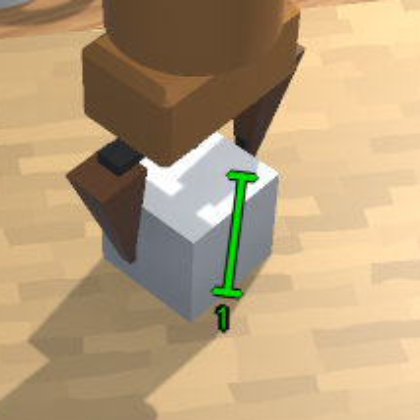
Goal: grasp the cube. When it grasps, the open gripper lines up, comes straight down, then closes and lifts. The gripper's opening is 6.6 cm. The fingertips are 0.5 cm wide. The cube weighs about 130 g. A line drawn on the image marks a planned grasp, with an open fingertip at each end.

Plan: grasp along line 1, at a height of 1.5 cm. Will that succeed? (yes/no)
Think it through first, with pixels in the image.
Open fingertips: (227, 292) and (242, 176)
Way in: clear.
The fingers overlap it by 3.7 cm from their tips.
They meet a corner or a slope.
That's too steep for friction to hold.
Answer: no
